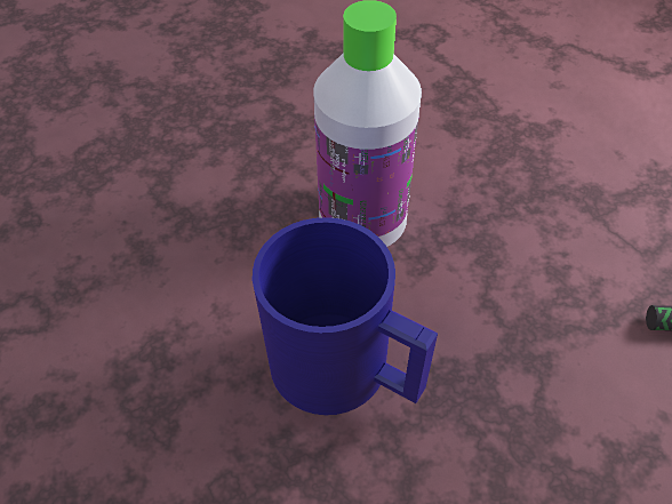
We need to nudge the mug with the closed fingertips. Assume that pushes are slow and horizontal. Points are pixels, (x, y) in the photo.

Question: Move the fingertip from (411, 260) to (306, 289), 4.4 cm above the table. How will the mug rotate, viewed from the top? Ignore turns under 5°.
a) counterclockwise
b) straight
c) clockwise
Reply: a
